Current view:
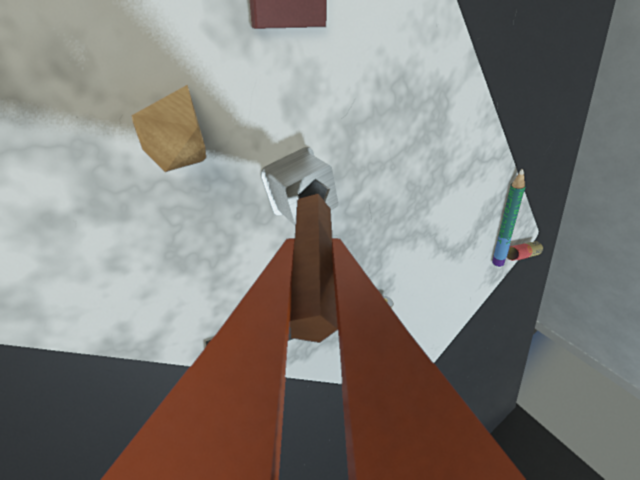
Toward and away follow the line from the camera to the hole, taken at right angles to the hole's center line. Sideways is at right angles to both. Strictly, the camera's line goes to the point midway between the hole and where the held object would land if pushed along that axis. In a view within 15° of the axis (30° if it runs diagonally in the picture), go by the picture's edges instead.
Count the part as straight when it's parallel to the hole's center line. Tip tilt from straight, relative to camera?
17° away from the camera.

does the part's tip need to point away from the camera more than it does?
no

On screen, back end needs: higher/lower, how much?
Higher, 29°

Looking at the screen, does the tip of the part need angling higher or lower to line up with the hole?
Lower

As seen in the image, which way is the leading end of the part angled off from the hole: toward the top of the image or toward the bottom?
top

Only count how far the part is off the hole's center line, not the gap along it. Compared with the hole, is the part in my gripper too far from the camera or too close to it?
It's too close to the camera.

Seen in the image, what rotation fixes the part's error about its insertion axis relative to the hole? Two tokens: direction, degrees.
anticlockwise 11

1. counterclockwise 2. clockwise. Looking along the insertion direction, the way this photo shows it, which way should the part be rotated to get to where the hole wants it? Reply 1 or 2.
1

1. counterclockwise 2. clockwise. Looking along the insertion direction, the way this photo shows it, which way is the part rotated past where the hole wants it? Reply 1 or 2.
2
